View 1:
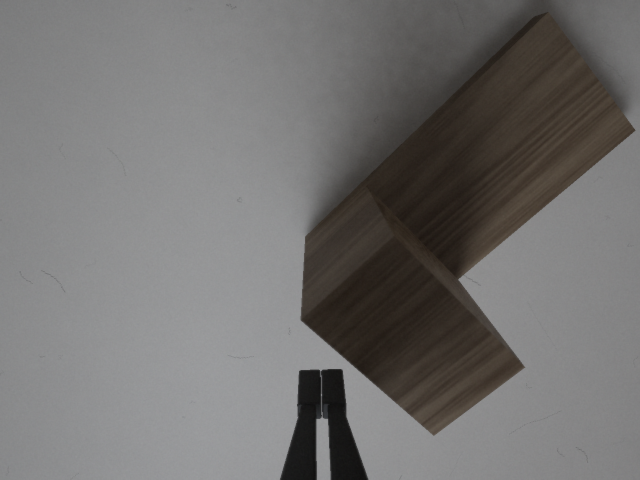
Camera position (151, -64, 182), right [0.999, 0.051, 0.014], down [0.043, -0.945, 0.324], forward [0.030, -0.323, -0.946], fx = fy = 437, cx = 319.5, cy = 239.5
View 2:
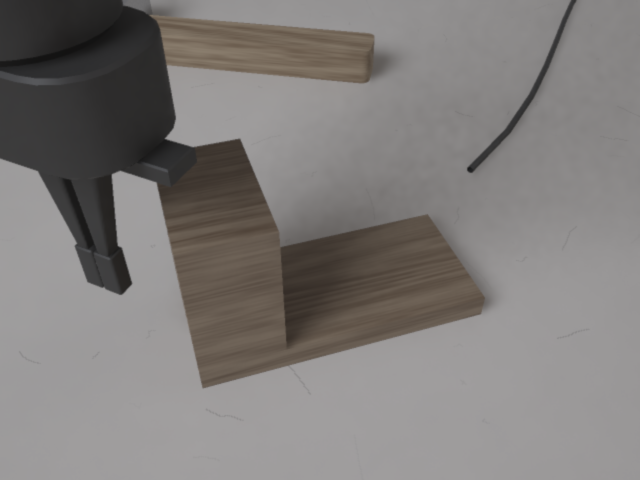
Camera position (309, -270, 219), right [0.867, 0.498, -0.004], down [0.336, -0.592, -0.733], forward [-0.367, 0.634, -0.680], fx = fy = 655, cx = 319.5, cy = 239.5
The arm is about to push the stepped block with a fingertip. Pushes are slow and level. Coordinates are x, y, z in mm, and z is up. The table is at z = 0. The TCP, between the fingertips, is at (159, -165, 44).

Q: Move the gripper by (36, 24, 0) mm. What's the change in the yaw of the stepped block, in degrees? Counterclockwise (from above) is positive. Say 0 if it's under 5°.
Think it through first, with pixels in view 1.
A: The push goes from (321, 376) to (423, 323).
In view 1, it goes mostly right.
The center of mass is at (422, 251). Projected to the push's height, it's at (432, 266).
The push's line passes below the center of mass.
Pushing right, below the center of mass, turns it counterclockwise.
Answer: 18

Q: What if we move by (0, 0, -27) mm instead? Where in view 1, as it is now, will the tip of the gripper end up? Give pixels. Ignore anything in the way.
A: (319, 337)

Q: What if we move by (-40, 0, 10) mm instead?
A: (206, 390)

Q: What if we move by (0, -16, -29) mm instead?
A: (318, 367)
